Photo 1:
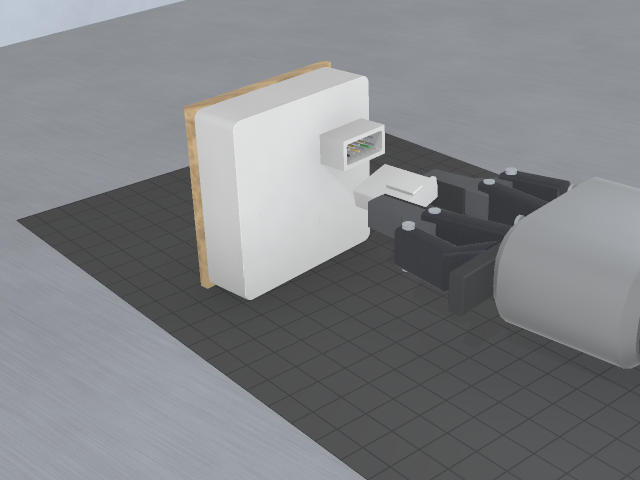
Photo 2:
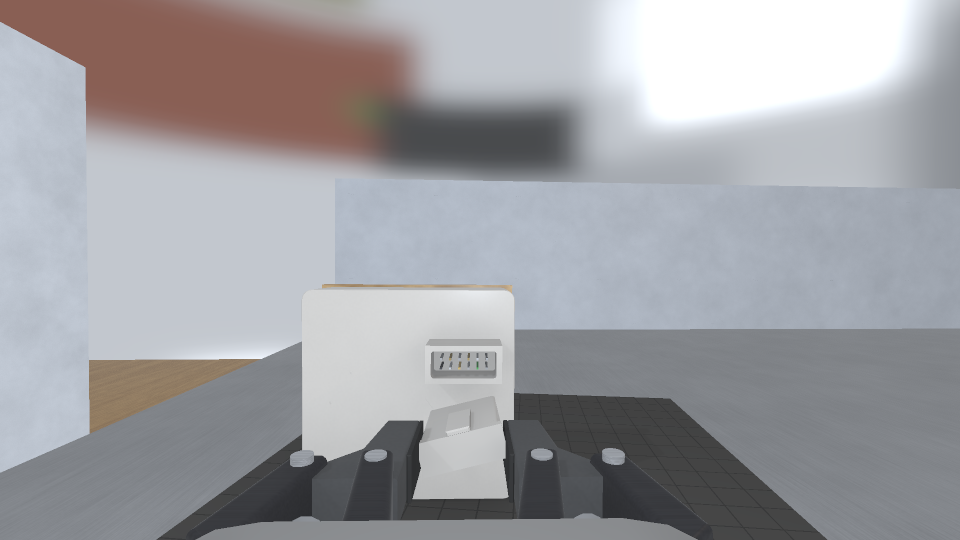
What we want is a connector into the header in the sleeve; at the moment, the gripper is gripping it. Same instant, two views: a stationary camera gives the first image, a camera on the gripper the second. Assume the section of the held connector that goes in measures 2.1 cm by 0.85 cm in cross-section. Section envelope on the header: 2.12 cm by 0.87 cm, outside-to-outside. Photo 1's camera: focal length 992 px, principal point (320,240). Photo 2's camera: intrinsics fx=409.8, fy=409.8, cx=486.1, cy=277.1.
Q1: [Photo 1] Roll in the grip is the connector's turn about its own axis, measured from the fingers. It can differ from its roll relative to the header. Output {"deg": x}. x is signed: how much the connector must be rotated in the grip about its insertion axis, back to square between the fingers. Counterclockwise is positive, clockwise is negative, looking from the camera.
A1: {"deg": -14}

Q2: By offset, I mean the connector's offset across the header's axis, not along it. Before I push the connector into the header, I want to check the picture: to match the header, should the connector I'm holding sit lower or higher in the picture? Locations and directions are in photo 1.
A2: higher

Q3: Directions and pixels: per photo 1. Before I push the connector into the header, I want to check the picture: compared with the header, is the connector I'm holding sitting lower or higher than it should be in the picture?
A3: lower

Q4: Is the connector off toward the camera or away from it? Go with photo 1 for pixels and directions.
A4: away

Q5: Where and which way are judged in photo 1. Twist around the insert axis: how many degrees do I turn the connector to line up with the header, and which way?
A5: 14°, clockwise

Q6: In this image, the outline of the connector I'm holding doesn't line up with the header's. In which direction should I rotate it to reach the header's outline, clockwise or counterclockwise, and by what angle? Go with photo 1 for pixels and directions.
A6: Clockwise, 14°.

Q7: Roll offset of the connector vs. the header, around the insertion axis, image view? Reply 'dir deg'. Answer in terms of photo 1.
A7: ccw 14
